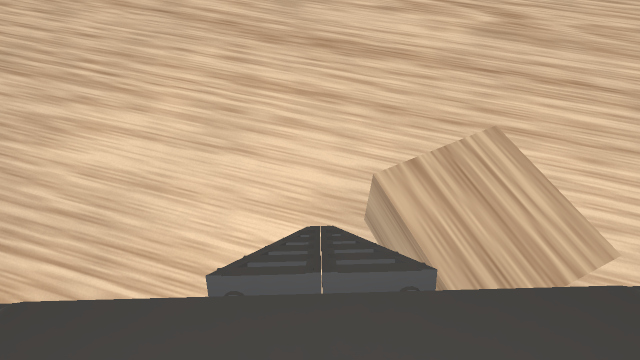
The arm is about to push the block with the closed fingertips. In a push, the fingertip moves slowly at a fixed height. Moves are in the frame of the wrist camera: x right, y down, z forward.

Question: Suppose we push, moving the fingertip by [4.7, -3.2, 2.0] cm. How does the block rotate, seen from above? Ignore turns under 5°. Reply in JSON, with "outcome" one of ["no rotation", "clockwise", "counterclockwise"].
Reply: {"outcome": "clockwise"}
